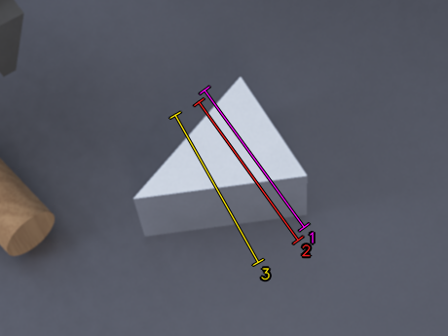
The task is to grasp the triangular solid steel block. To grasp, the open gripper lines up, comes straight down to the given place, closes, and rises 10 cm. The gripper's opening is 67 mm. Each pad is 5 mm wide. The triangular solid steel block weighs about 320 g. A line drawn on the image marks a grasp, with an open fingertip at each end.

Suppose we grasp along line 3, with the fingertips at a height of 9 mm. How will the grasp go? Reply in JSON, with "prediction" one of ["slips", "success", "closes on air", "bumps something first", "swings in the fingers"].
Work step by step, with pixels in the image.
Open fingertips: (175, 115) and (258, 262)
Way in: clear.
The fingers overlap it by 23 mm from their tips.
Width at the pads: 29 mm
Once gripped, the pads press on it about 25° from head-on.
Weight: about 320 g
Center of mass: (229, 170), 6 mm horizontally from the middle of where it's gripped
The pads can hold that.
Answer: {"prediction": "success"}
